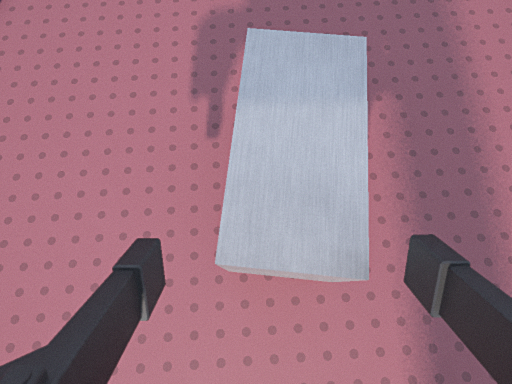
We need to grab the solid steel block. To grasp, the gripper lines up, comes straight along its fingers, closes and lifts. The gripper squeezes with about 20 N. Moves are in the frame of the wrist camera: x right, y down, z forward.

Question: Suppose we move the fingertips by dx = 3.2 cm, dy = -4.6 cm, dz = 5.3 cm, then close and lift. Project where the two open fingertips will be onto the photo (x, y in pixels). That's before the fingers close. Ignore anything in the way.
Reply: [252, 156] and [416, 154]

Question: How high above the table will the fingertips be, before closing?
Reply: 4.1 cm

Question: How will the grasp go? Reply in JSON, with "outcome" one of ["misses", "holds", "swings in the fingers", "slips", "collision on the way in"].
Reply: {"outcome": "collision on the way in"}

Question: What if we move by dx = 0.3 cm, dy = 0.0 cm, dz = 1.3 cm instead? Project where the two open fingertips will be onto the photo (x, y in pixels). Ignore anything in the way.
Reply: [180, 255] and [398, 252]

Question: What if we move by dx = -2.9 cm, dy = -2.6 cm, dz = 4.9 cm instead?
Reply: [137, 192] and [305, 190]

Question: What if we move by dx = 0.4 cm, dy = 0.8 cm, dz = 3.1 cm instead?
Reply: [192, 262] and [382, 260]
